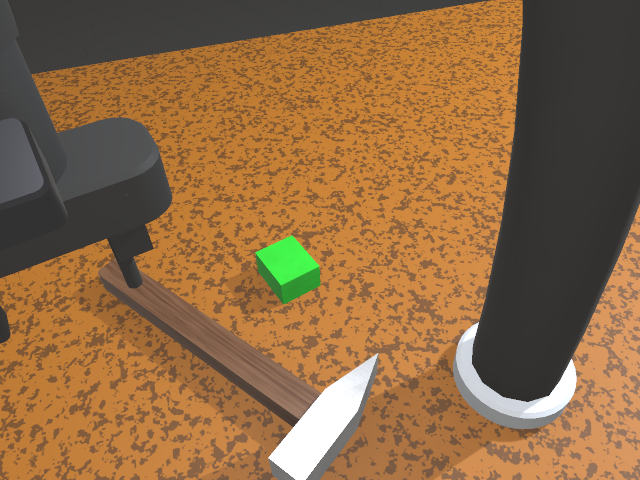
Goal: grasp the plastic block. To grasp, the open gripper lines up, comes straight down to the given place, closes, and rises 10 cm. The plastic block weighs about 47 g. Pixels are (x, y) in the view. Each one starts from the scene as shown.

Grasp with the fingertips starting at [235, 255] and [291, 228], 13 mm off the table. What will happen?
The fingers miss it, and close on air.

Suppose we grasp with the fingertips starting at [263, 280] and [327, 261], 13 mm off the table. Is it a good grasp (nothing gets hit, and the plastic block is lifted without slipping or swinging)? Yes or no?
Yes

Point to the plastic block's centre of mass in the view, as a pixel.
[287, 269]
